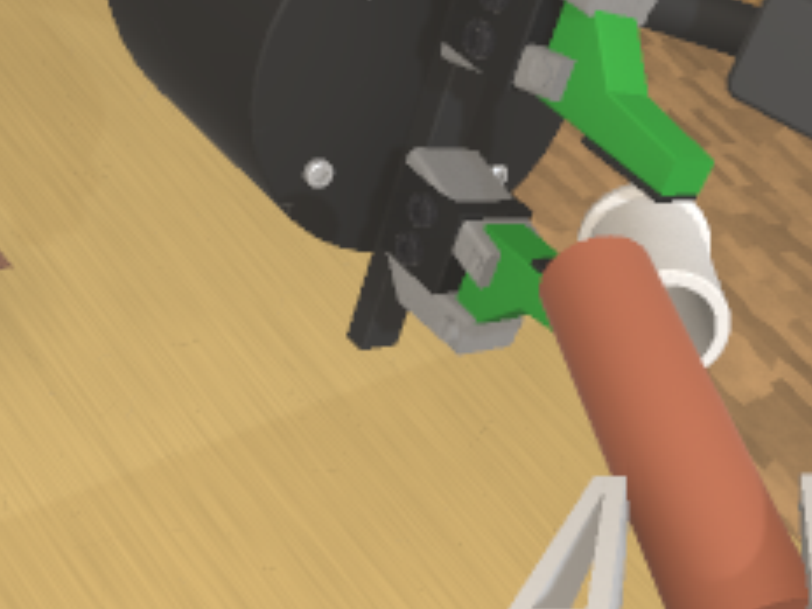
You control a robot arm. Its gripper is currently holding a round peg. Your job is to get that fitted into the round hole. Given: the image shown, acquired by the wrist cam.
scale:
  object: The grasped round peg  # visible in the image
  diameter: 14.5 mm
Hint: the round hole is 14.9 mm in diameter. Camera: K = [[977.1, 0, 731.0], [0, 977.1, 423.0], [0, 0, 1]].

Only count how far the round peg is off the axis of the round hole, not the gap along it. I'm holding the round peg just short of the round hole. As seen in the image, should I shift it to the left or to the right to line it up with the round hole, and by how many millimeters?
To the right, 7.7 mm

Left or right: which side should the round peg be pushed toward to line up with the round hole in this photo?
right

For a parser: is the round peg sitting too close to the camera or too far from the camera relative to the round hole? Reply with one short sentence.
It is too close to the camera.

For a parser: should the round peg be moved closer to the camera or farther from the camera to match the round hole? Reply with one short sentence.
It should be moved farther from the camera.

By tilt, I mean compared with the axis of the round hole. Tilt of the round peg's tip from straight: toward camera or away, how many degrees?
Toward, 18°

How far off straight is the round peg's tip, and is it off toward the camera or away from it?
18°, toward the camera

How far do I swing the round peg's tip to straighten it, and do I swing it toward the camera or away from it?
18°, away from the camera

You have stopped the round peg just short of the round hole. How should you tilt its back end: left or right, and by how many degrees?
Left, 10°

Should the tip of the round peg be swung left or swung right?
It should be swung right.

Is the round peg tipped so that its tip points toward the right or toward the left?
Its tip points toward the left.
